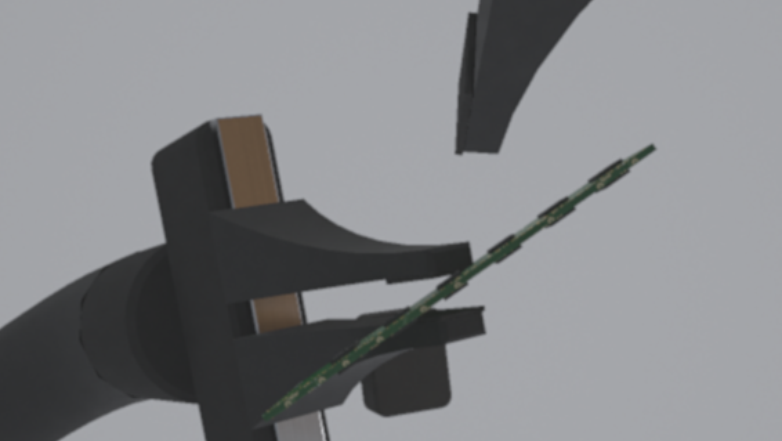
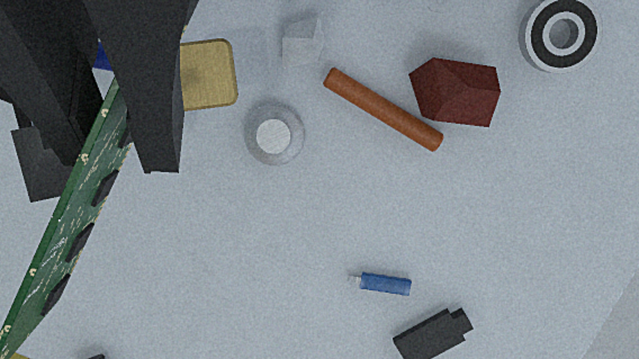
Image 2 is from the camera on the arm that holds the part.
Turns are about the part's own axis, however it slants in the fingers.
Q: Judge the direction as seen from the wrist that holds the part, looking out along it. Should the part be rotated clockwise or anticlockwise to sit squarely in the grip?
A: Anticlockwise
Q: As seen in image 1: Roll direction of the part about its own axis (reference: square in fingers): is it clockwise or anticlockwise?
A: Anticlockwise
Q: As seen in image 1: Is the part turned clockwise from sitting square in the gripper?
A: No
